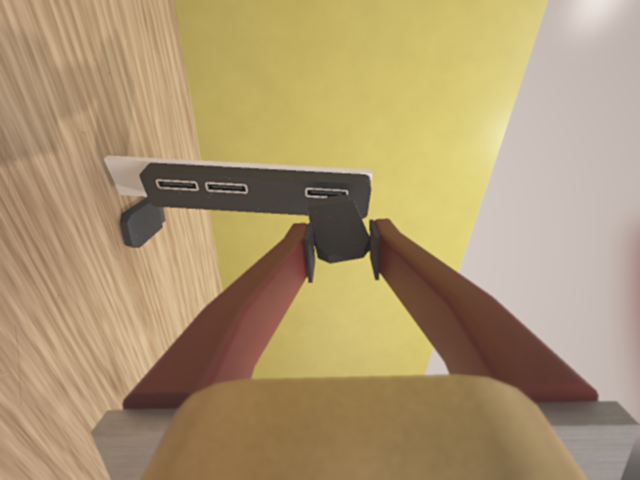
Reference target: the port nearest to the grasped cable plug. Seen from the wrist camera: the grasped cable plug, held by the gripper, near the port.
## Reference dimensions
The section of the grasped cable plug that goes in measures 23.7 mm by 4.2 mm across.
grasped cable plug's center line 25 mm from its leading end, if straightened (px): (326, 226)
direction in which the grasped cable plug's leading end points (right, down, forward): [-0.16, -0.63, 0.76]
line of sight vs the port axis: 35 degrees
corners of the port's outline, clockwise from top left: (307, 189), (346, 191), (346, 197), (307, 195)
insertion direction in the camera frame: [0.07, -0.67, 0.74]
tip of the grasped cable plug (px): (328, 199)

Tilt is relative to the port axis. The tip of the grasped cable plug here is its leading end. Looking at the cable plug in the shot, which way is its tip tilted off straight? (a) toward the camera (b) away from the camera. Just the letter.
b

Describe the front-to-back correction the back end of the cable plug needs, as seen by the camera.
Leaning away from the camera

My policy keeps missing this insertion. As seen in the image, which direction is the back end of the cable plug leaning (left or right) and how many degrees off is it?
Right, 13 degrees

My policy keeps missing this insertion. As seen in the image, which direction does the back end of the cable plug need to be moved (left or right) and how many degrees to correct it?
Left, 13 degrees
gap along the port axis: 7 mm

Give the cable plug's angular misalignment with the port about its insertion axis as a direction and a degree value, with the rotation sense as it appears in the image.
anticlockwise 6 deg

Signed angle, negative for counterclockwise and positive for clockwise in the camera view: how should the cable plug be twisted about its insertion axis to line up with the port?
6°
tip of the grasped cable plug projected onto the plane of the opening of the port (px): (328, 193)
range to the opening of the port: 20.8 cm

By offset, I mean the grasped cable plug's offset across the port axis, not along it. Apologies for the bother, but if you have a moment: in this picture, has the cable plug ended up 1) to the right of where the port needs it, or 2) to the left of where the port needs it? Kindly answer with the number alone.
1

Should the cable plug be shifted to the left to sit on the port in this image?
Yes
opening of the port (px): (326, 193)
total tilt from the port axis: 13 degrees
